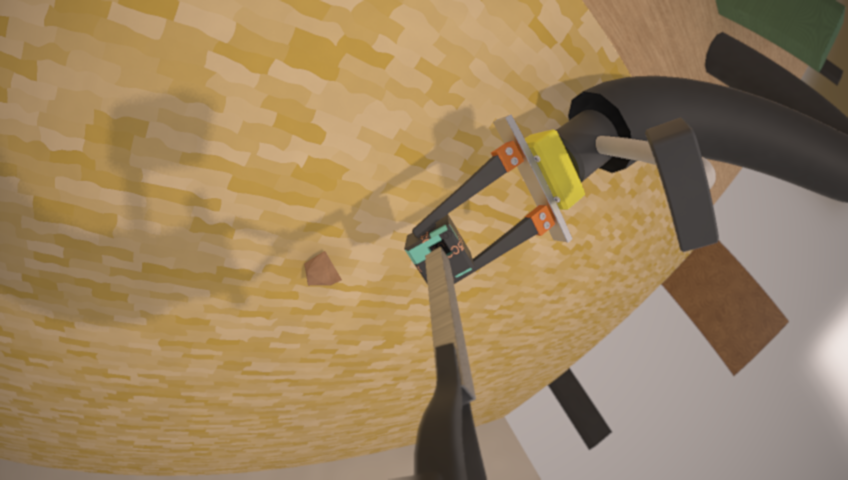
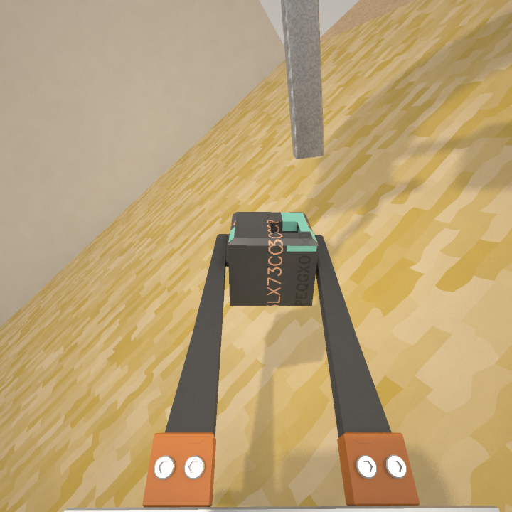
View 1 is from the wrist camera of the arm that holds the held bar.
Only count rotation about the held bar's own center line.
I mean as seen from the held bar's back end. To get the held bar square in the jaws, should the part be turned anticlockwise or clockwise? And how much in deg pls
14° clockwise
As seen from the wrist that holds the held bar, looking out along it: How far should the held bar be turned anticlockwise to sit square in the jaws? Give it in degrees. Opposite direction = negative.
-14
